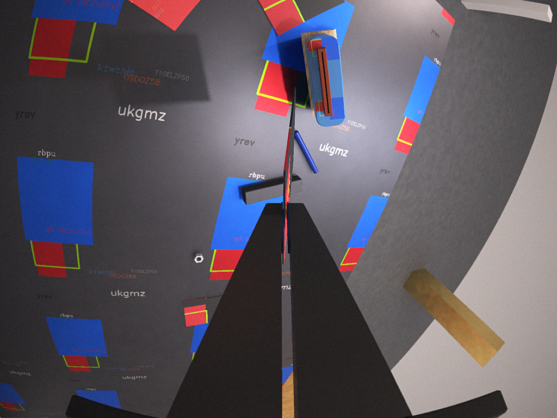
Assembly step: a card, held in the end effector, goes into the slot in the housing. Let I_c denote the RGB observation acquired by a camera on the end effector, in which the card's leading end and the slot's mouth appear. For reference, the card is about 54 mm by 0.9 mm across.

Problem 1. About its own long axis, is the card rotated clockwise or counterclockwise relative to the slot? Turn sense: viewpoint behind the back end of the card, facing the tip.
clockwise
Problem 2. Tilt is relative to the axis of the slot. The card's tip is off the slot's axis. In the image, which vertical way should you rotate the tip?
Down
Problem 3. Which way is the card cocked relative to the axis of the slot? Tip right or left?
right
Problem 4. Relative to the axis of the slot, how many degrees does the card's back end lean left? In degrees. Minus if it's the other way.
3
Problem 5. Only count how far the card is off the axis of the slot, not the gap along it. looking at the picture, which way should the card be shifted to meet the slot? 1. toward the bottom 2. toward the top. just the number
2
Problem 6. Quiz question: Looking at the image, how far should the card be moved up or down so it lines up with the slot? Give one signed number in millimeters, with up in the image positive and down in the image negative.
+14.1 mm
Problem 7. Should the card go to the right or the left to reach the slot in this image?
The right
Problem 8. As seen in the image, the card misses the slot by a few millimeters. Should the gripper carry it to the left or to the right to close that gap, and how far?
To the right, 26.9 mm
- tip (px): (293, 126)
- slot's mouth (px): (325, 83)
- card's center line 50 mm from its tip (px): (289, 172)
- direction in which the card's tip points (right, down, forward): [0.08, -0.67, 0.73]
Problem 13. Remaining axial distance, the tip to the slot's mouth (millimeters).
Hard to tell when looking along the axis: roughly 60 to 86 mm. A look from the side would help.
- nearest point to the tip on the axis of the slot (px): (337, 106)
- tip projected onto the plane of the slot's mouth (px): (293, 98)
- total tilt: 7 degrees
